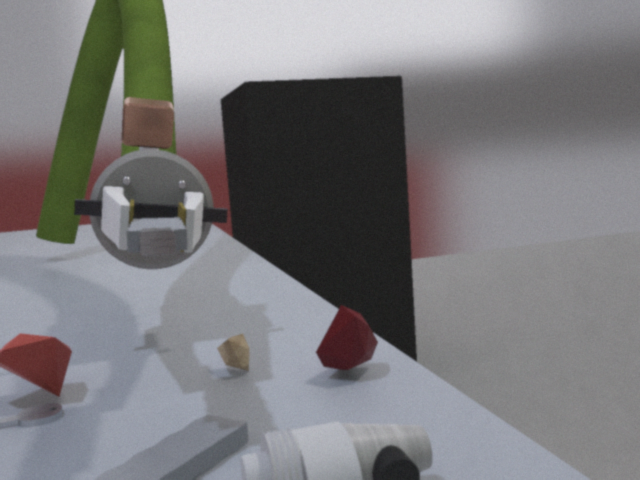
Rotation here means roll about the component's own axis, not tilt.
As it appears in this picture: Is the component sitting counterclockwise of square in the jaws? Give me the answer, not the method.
Yes

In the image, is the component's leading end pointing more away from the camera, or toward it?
Toward

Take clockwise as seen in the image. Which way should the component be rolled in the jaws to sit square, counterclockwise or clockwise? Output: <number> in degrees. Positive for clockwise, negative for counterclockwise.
5

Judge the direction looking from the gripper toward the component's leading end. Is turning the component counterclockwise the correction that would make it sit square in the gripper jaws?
Yes
